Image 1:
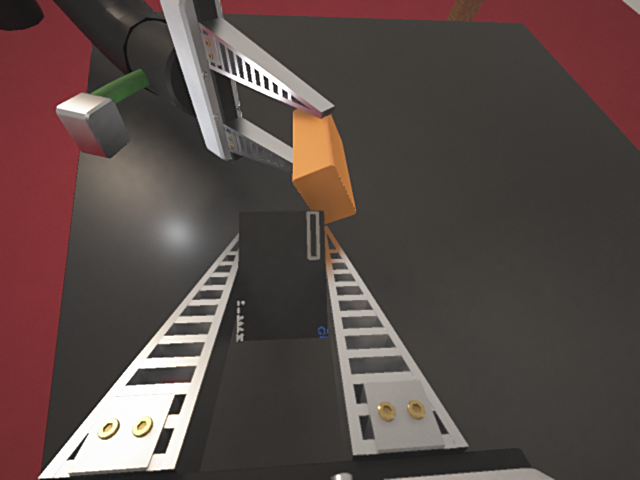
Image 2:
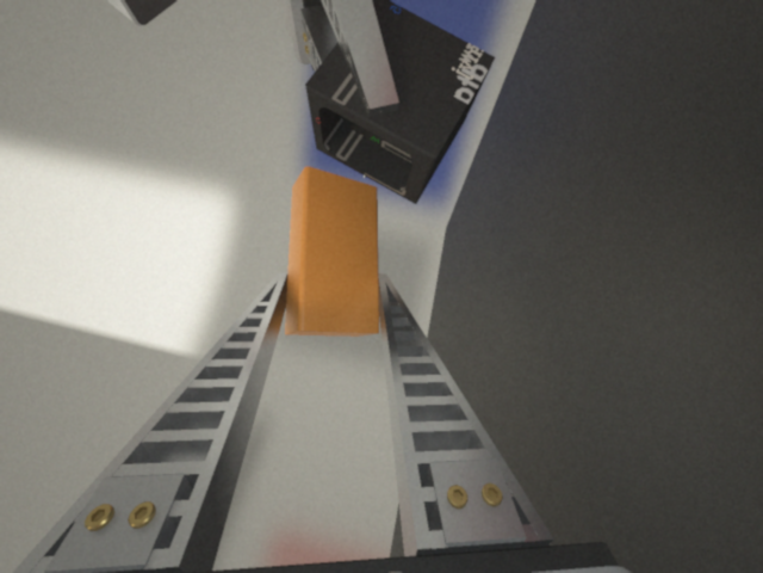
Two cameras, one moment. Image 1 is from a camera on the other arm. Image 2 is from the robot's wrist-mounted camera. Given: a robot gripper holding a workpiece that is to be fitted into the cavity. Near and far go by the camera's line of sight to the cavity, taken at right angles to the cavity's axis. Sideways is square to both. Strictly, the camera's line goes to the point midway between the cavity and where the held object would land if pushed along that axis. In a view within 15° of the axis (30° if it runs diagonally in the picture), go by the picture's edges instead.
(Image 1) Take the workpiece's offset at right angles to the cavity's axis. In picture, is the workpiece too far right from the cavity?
Yes
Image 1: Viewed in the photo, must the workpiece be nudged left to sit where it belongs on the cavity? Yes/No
Yes
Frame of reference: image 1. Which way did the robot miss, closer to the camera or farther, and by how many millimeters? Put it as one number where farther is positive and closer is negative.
-9.7 mm
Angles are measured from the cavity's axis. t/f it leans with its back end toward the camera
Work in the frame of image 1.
false
